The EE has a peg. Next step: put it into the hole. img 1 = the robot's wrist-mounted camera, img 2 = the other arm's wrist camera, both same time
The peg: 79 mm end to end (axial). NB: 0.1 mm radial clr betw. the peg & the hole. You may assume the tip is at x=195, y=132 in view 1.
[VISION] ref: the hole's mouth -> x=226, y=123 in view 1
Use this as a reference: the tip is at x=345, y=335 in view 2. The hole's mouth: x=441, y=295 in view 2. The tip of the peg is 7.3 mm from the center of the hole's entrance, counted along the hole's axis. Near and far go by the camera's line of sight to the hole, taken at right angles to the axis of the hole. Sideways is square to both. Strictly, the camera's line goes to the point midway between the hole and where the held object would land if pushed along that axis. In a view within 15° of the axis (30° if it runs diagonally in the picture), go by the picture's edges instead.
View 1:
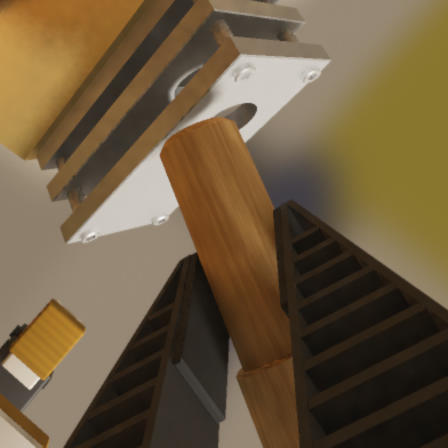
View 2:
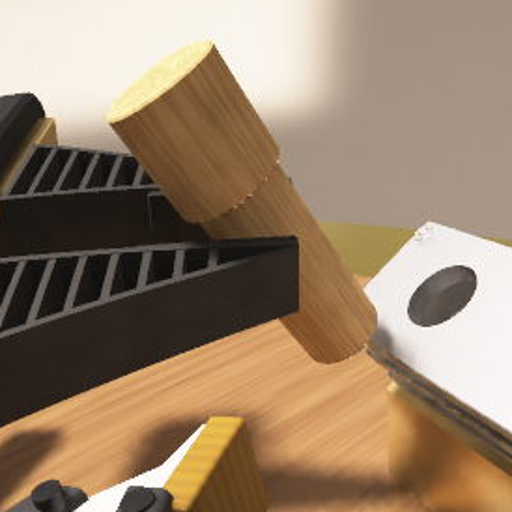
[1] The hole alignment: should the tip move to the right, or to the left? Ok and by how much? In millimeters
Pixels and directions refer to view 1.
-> Right, 8.5 mm

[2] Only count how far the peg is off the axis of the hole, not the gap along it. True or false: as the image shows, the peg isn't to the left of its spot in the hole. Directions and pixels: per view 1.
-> False

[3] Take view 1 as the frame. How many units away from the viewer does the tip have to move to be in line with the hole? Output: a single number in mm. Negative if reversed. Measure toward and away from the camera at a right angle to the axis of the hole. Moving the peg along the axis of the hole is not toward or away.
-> 23.7

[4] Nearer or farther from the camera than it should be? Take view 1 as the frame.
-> nearer

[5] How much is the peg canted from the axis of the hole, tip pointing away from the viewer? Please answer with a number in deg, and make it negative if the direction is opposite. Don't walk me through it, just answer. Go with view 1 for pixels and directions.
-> -8

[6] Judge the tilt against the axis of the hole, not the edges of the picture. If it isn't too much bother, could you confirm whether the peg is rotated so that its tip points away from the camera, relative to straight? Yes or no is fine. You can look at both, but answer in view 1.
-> No

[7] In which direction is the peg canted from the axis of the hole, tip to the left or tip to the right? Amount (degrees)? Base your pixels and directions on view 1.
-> Right, 4°

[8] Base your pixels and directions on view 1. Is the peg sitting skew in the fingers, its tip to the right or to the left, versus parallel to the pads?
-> Right

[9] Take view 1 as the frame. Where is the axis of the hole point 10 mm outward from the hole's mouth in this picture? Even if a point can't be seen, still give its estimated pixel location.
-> x=242, y=152

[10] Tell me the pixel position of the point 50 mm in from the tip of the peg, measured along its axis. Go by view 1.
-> x=282, y=340

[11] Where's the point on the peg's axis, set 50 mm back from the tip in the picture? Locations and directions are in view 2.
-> x=234, y=187

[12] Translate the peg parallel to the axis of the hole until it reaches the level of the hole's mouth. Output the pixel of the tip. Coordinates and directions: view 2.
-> x=362, y=352

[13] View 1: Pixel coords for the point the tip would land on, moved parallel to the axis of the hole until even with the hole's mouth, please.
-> x=183, y=108
